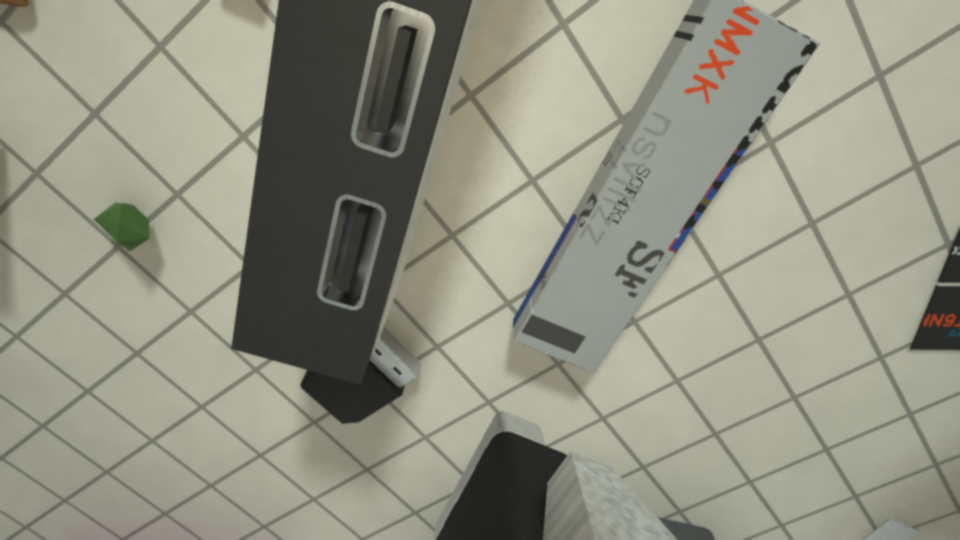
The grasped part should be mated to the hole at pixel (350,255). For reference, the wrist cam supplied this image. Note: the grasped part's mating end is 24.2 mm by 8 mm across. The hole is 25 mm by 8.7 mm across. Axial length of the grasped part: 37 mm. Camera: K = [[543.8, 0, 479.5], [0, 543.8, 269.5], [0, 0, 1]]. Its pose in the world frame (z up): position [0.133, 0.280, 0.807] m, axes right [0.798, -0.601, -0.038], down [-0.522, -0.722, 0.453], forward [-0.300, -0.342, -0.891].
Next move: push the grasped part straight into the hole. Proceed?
No. Swing the grasped part's tail end 3° left and 12° away from the camera, pivoting on its tip. Roll it 8° counterclockwise, as seen from its tail end. Shift the grasped part 34.6 mm left and 10.1 mm toward the camera. Then guide it straight in.

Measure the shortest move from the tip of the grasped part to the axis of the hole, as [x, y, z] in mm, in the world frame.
[-13.1, 33.5, 0.0]

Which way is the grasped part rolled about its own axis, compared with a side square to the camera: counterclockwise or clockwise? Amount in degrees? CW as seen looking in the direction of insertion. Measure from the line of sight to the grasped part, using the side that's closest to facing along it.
Clockwise, 32°

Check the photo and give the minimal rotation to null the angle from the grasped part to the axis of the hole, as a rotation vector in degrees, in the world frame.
[5, -12, 0]

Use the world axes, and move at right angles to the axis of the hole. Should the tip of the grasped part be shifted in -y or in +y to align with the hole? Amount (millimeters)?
+y, 33.5 mm

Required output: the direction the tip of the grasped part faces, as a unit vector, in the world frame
[-0.20, -0.09, -0.98]
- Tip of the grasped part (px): x=486, y=478
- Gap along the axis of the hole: 42.3 mm
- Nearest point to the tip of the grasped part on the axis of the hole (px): x=278, y=379
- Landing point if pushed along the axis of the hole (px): x=491, y=332
